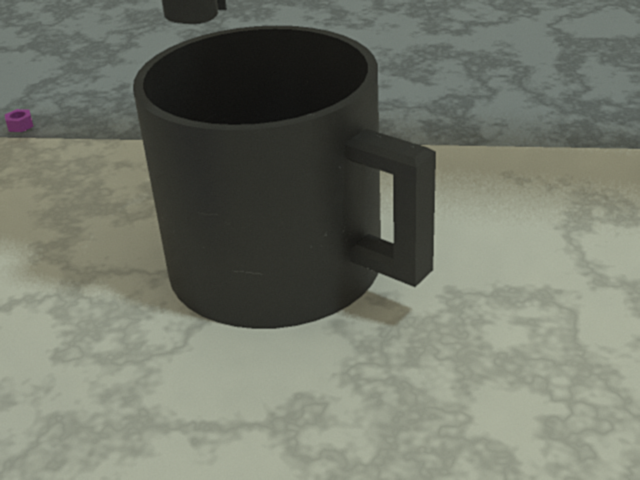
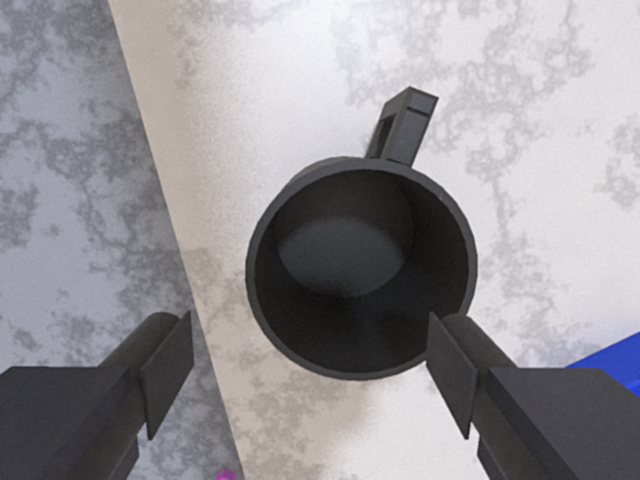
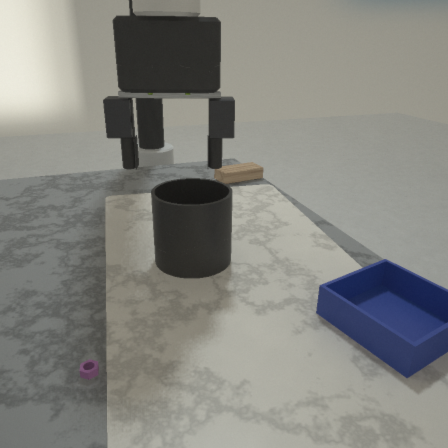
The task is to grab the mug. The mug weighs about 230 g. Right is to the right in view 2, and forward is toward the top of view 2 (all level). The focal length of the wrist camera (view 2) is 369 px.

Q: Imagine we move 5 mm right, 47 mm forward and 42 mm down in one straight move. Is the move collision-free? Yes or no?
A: No
